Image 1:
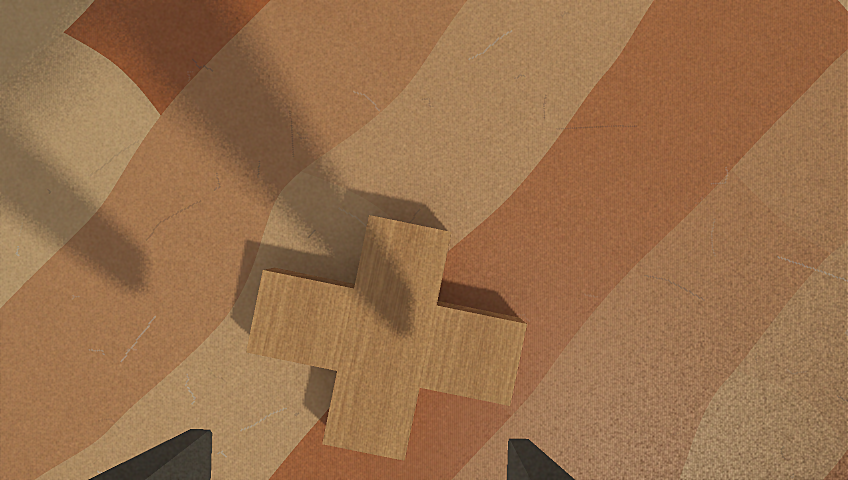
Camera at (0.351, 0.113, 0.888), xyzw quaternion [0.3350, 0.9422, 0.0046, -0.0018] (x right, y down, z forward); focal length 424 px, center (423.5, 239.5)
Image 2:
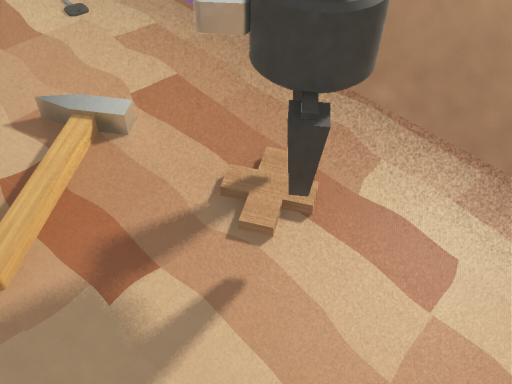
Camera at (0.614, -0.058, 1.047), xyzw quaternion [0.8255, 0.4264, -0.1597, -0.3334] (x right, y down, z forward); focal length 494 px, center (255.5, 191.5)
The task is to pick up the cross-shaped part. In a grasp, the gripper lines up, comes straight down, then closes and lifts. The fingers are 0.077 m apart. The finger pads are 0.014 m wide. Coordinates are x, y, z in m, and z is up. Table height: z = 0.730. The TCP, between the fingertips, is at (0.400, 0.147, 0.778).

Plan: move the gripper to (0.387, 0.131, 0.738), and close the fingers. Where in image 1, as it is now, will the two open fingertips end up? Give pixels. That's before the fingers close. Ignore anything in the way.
(267, 339) and (483, 345)

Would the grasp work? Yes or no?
No

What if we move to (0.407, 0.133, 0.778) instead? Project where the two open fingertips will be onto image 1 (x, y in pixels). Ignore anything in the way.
(154, 430) and (451, 439)

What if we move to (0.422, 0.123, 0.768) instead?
(112, 420) and (384, 428)

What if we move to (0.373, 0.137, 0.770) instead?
(277, 350) and (553, 359)
